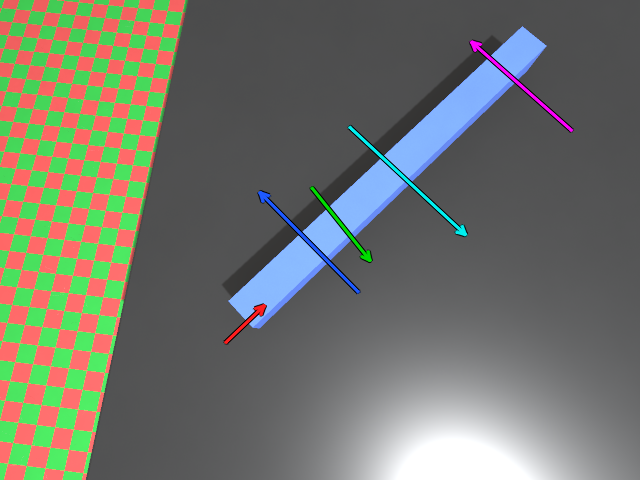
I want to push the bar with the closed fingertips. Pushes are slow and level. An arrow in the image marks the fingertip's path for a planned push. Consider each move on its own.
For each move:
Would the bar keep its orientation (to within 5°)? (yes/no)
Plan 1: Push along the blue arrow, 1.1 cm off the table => no
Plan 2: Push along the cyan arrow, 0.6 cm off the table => no
